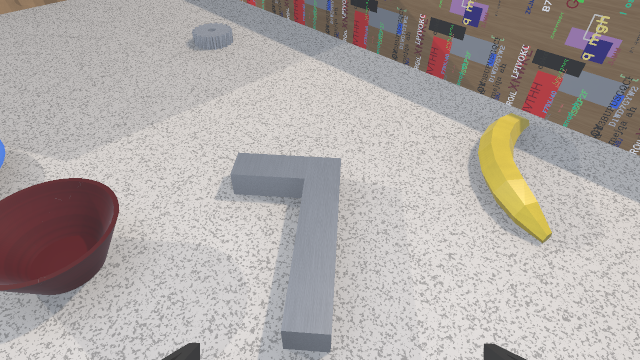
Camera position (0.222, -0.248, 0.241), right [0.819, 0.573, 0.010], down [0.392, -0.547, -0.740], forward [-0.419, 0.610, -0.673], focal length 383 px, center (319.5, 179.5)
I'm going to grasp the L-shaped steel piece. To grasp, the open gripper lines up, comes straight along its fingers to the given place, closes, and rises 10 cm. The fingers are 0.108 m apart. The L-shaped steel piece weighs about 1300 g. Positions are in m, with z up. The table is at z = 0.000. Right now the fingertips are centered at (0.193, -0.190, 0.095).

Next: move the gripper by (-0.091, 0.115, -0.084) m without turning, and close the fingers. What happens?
It's held firmly, and lifts cleanly.
